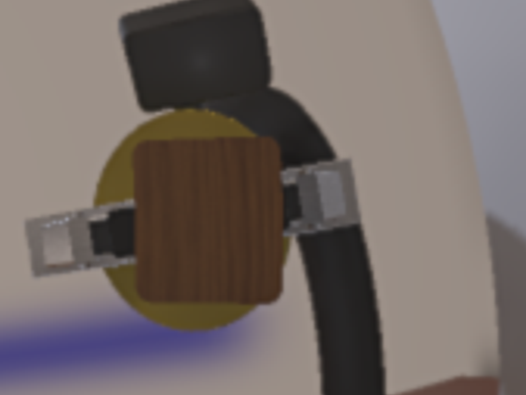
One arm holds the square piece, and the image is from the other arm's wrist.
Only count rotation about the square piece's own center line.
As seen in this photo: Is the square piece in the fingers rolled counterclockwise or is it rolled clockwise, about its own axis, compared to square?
Clockwise
